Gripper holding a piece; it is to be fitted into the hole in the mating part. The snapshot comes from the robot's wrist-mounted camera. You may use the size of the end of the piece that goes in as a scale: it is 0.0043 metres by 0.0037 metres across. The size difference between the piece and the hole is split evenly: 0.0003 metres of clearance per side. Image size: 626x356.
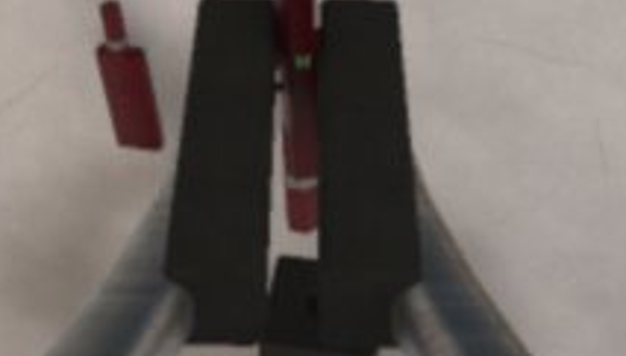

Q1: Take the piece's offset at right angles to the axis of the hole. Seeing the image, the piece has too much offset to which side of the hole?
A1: The left
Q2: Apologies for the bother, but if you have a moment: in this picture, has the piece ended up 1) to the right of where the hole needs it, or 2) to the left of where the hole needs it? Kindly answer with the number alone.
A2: 2
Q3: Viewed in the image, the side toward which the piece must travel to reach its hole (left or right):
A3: Right
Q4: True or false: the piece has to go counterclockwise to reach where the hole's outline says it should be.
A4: False.
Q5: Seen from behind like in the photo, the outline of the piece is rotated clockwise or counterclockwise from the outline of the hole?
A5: counterclockwise
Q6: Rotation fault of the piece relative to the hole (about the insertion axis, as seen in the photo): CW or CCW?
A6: CCW
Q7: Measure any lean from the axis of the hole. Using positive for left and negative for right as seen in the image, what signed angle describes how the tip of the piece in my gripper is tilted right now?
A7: -3°
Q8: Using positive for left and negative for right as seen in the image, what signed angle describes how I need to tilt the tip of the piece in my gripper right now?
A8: 3°
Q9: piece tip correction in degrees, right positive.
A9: -3
